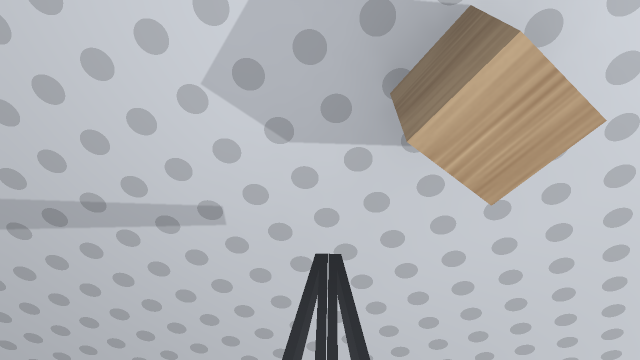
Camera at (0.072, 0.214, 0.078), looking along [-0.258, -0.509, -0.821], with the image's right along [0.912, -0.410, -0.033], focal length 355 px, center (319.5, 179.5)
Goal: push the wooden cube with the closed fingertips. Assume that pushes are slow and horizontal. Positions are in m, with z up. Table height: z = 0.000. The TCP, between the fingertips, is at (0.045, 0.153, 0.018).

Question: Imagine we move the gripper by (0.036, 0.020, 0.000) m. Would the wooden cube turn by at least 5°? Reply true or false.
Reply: false
